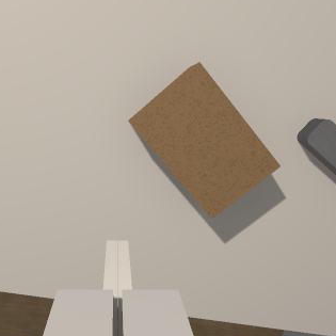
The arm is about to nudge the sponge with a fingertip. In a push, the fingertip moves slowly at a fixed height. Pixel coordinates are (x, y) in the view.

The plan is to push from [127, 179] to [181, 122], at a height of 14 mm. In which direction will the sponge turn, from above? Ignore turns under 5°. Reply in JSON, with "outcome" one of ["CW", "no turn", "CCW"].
{"outcome": "CW"}
